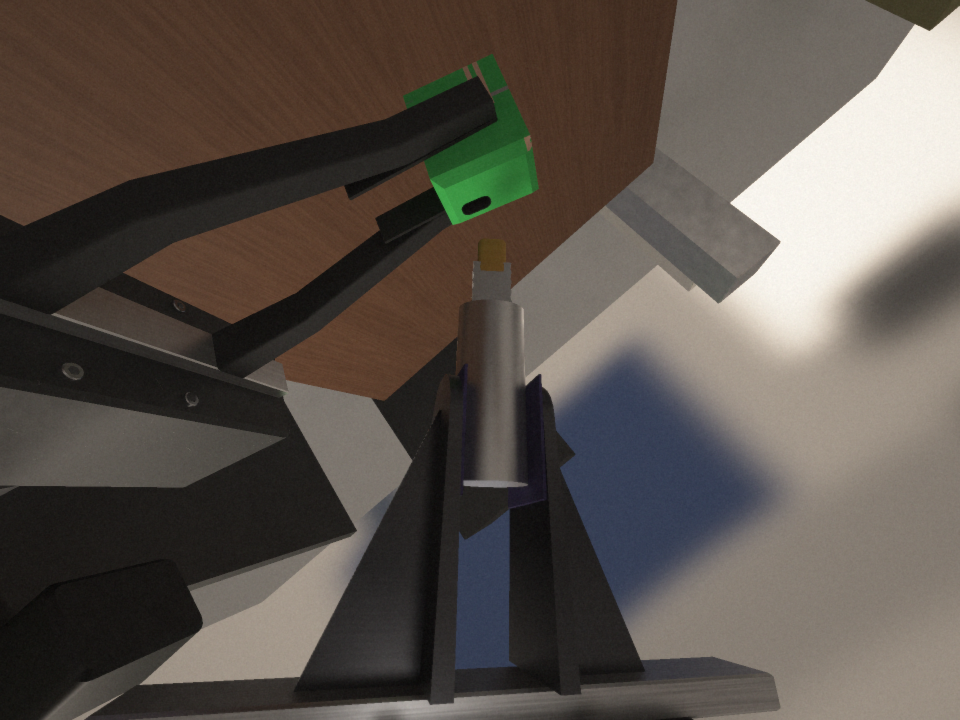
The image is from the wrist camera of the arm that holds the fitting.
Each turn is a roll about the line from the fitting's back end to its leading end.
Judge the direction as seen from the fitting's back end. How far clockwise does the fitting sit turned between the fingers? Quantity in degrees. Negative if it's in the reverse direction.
-14.0

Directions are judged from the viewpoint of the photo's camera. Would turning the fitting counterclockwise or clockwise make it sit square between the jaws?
clockwise

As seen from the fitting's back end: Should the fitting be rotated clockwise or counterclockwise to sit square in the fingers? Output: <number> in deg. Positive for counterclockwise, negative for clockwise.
-14.0

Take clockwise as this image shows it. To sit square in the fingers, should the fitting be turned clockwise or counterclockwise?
clockwise
